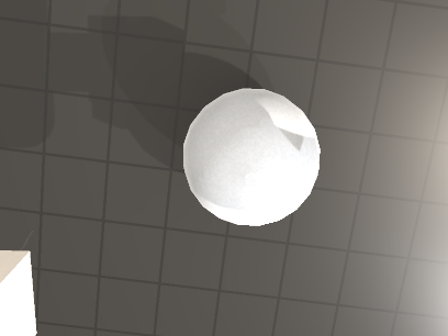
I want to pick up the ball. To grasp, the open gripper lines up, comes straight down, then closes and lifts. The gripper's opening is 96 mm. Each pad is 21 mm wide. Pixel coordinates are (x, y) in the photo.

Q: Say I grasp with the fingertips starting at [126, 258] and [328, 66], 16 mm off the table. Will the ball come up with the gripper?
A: Yes
